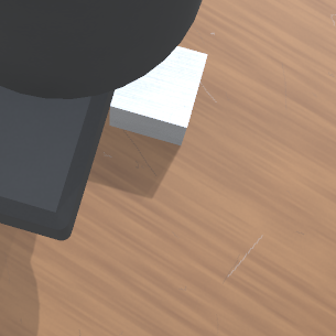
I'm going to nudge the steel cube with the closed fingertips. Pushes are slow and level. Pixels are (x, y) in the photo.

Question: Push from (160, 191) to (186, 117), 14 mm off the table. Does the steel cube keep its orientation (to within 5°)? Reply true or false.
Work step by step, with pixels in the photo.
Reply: In the photo, it goes mostly up.
The center of mass is at (157, 90).
The push's line passes right of the center of mass.
Pushing up, right of the center of mass, turns it counterclockwise.
Answer: false
